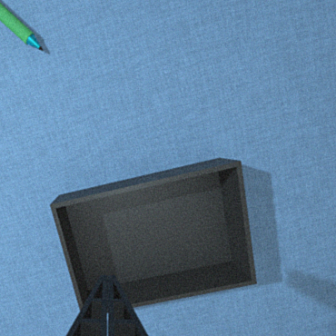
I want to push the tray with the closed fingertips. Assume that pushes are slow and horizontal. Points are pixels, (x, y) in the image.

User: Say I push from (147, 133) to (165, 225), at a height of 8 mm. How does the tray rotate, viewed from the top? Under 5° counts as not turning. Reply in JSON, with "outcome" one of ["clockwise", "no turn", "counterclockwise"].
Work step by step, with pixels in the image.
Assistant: In the image, it goes mostly down.
The center of mass is at (150, 234).
The push's line passes right of the center of mass.
Pushing down, right of the center of mass, turns it clockwise.
Answer: {"outcome": "clockwise"}
